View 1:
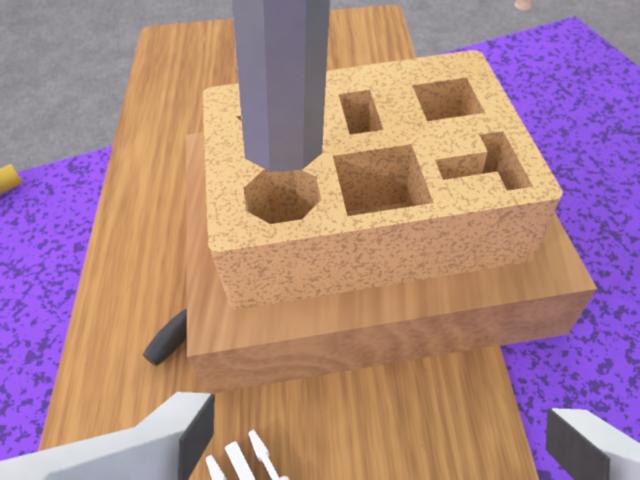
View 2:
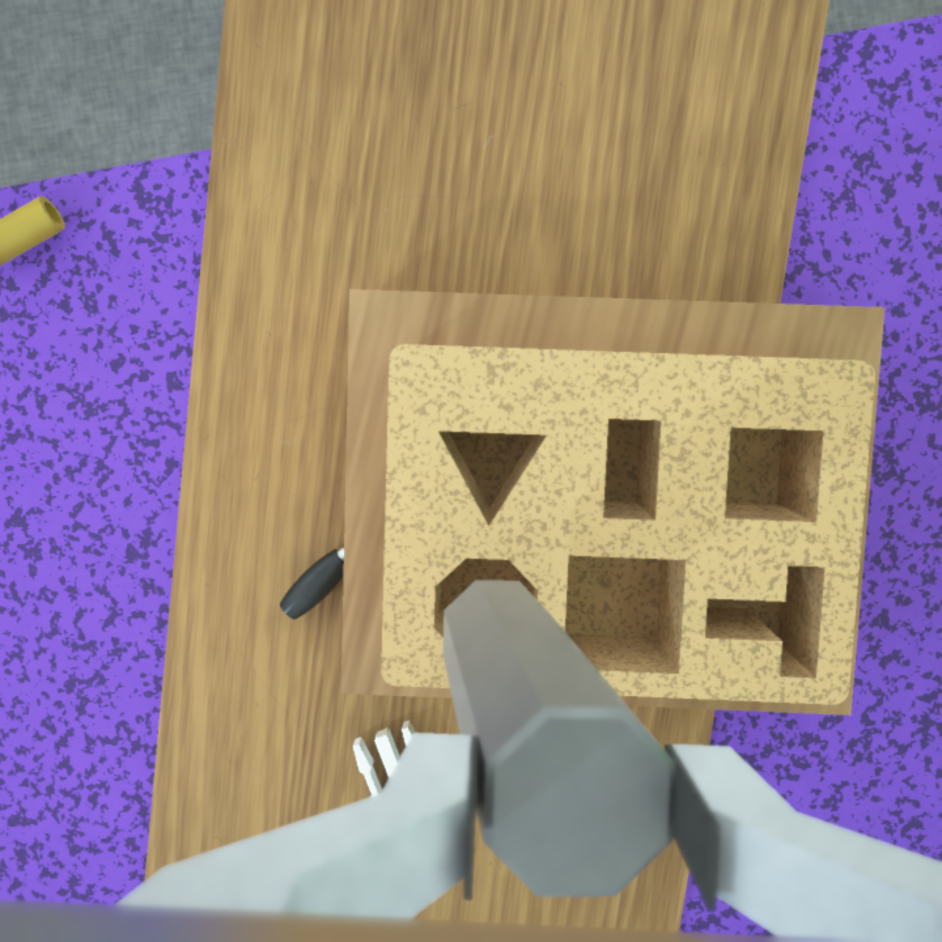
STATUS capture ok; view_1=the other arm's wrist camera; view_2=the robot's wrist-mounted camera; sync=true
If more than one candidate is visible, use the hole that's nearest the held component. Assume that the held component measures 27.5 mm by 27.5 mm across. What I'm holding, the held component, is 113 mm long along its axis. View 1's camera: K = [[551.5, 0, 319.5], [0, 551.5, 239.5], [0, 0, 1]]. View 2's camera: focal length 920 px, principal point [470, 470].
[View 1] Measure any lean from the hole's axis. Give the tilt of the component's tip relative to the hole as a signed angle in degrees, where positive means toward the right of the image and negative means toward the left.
-6°

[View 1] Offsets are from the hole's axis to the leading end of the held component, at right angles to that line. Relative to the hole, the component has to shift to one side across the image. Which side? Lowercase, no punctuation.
left

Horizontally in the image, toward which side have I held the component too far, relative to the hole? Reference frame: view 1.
The right.

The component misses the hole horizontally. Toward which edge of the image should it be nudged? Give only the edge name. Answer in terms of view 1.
left

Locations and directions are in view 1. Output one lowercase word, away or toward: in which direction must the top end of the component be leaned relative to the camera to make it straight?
toward

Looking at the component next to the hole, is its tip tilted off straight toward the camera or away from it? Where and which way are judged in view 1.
Its tip is tilted off toward the camera.
